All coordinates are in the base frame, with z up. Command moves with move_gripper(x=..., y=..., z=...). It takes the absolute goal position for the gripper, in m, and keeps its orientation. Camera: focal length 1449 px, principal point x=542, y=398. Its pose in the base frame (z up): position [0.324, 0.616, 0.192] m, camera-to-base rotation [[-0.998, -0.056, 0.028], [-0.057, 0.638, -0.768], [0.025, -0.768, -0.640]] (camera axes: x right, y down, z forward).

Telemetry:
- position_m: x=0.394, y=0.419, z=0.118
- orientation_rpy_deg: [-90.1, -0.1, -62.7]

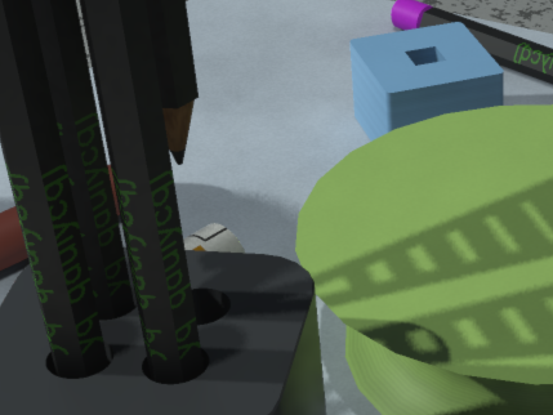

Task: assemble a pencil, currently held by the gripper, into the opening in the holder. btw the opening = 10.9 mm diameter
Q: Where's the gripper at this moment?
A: x=0.394, y=0.419, z=0.118
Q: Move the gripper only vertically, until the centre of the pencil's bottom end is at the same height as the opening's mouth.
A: move_gripper(x=0.394, y=0.419, z=0.090)
